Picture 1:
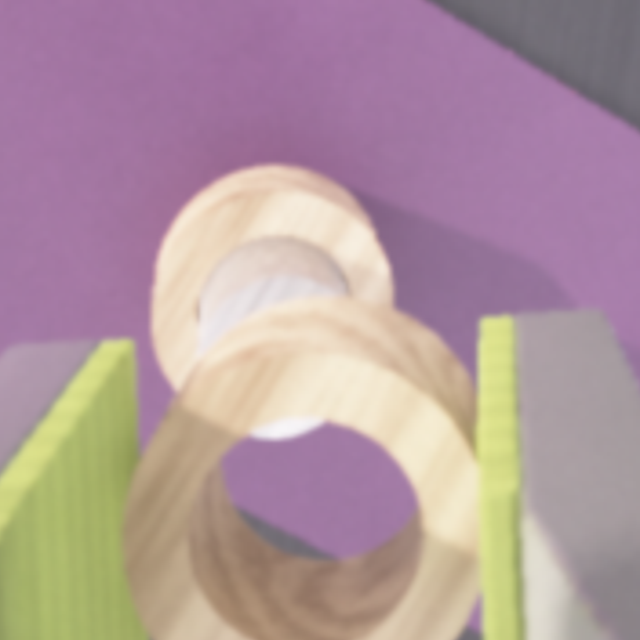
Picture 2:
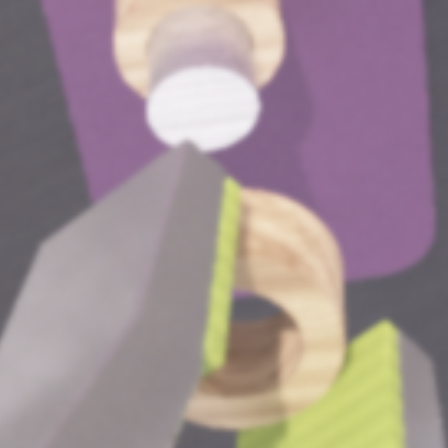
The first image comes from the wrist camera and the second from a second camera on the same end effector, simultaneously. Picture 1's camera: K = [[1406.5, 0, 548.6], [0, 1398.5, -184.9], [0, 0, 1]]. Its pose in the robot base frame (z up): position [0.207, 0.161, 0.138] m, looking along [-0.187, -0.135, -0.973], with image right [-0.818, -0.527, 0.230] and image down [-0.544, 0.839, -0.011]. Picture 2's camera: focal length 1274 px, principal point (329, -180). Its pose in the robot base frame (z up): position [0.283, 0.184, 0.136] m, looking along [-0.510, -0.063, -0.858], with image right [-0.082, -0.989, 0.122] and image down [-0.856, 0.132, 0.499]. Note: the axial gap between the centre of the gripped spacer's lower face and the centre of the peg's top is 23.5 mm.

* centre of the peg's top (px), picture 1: (280, 356)
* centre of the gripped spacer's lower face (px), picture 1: (327, 456)
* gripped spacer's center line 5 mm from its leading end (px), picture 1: (317, 494)
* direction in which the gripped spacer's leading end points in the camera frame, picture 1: [-0.04, 0.01, 1.00]
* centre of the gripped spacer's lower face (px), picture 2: (240, 271)
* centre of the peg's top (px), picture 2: (203, 109)
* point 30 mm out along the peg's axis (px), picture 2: (214, 326)
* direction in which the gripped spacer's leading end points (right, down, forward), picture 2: [0.00, -0.37, 0.93]
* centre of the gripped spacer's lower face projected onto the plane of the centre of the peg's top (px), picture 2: (227, 109)
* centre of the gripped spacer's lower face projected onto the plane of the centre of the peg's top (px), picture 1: (304, 328)
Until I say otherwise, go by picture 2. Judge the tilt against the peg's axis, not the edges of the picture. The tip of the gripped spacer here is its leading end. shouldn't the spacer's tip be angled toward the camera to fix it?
yes
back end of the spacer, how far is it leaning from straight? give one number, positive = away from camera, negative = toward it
-9°
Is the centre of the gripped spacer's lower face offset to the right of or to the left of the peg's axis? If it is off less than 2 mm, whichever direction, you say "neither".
right
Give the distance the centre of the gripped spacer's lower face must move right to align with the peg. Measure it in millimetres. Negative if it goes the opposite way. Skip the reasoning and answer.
-2.8
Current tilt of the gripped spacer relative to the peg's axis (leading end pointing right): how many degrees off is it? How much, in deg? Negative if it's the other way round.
+7
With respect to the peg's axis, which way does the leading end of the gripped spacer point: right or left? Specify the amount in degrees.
right, 7°
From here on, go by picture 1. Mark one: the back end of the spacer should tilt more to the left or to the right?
right
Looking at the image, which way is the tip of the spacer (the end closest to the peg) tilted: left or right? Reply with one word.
right
